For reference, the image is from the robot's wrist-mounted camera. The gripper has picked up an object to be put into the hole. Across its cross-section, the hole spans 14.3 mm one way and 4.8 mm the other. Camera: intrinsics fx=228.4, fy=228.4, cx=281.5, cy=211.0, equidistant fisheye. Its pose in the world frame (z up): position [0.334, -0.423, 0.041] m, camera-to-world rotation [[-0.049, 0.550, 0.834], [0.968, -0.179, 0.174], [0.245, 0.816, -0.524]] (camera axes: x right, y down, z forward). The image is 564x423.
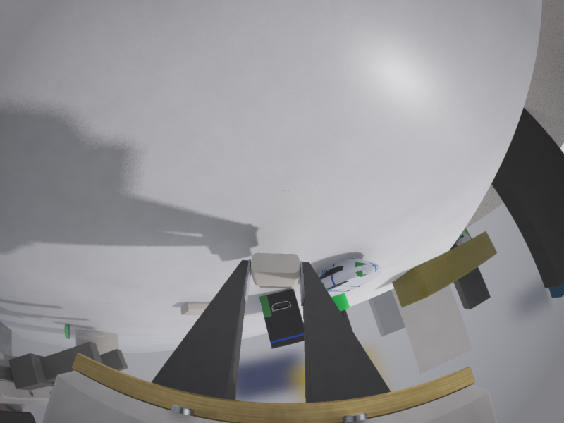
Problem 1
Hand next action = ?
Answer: Turn the object 15° counterclockwise, as seen from its tail end. Shift the object 3.4 mm right and 2.7 mm up in the image. Then guide it straight in.
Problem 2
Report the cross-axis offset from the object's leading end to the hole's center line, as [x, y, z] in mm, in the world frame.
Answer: [-0.1, 4.0, -1.8]
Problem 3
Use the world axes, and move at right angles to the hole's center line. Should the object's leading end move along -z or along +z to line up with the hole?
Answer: -z
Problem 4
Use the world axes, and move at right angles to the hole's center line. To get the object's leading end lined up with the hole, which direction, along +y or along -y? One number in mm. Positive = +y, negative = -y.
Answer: 4.0
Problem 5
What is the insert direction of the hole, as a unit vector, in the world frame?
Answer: [1.00, 0.03, 0.00]
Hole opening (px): [281, 305]
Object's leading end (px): [275, 283]
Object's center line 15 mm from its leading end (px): [275, 273]
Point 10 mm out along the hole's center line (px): [281, 303]
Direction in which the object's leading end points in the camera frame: [-0.02, 0.54, 0.84]
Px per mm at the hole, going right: 1.3
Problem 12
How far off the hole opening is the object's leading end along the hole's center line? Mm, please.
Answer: Can't tell exactly from nearly end-on: roughly 63 to 82 mm. A side view would help.
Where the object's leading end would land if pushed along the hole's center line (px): [276, 309]
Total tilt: 0°
